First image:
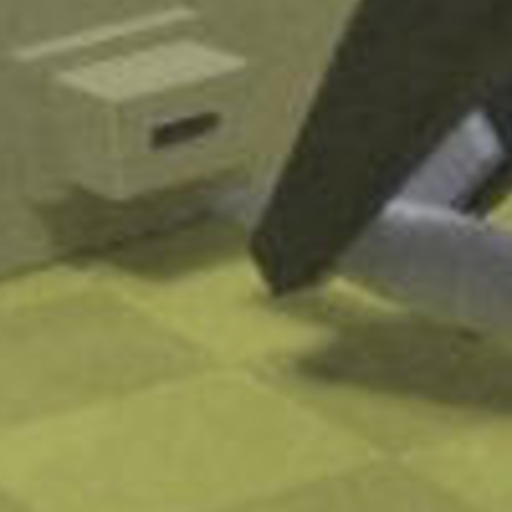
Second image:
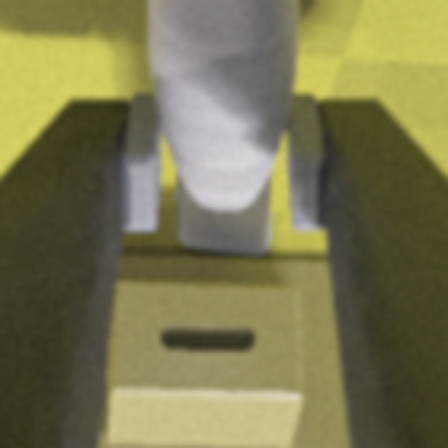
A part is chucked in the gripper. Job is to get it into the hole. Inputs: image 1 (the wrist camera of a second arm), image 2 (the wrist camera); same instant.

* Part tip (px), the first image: (236, 198)
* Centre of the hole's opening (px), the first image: (186, 131)
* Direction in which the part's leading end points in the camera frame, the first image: [-0.59, -0.30, 0.75]
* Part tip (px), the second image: (223, 241)
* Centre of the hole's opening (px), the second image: (207, 337)
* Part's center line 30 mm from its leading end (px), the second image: (223, 39)
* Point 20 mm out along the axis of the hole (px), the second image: (226, 226)
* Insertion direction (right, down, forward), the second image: [-0.07, 0.50, 0.86]
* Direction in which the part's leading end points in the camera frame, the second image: [0.00, 0.50, 0.87]
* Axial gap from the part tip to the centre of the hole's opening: 9 mm
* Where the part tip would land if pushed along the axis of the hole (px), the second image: (216, 288)
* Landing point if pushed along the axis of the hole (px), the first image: (185, 178)
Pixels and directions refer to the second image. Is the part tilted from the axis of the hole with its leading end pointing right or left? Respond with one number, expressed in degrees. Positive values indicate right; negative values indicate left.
4
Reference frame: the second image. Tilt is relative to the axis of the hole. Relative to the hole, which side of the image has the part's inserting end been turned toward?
Right
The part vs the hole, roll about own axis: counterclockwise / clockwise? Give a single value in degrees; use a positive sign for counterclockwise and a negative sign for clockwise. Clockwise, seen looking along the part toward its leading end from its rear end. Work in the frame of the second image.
-8
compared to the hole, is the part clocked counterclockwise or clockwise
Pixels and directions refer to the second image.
clockwise
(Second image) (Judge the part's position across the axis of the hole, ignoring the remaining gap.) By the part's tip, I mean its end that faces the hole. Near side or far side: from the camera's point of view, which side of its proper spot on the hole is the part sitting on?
Far side
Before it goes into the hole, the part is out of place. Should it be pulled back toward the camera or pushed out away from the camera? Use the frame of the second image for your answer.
Pulled back
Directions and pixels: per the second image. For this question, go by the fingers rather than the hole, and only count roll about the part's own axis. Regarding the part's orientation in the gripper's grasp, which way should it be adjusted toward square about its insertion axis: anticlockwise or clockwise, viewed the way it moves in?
Anticlockwise
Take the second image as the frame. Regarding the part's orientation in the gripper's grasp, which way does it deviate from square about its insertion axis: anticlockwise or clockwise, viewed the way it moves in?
Clockwise
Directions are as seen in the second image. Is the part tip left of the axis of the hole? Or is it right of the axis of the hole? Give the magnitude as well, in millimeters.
0 mm
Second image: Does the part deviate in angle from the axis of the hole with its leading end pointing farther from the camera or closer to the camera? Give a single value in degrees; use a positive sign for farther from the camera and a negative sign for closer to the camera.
1
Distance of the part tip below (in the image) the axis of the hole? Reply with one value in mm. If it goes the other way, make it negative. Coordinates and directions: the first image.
4
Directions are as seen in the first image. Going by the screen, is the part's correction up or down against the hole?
The correction is up on the screen.
